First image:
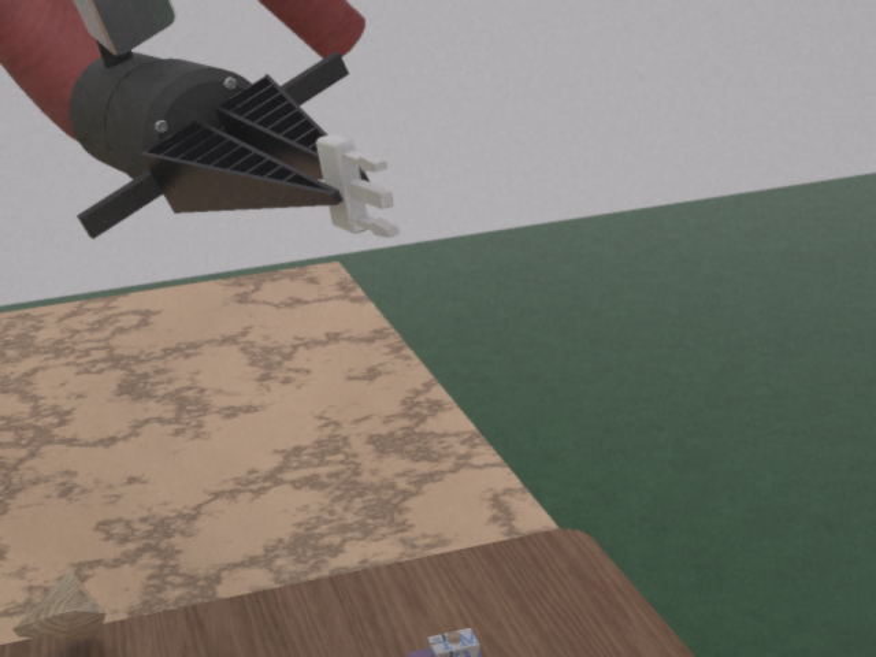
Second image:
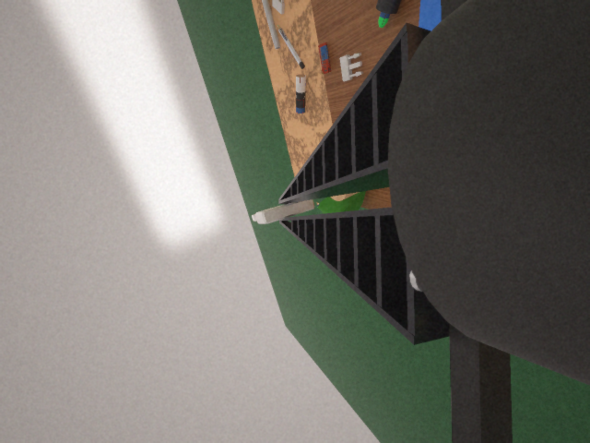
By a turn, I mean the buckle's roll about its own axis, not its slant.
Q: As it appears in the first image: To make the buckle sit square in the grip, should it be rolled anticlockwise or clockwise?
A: anticlockwise
